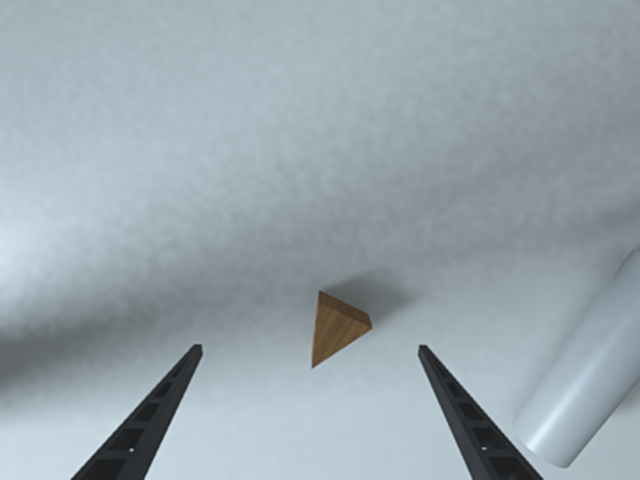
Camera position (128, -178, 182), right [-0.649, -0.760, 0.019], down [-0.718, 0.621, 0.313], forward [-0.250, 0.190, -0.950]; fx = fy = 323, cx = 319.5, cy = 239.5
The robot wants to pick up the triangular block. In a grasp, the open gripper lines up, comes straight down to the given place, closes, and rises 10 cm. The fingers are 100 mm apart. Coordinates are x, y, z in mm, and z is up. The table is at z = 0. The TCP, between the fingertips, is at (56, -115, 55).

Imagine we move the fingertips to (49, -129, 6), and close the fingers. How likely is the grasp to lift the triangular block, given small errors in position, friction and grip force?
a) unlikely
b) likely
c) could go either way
c

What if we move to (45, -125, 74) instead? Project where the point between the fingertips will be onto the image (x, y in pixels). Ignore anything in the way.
(346, 383)

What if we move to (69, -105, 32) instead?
(280, 316)

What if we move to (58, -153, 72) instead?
(380, 320)

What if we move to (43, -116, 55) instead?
(331, 366)
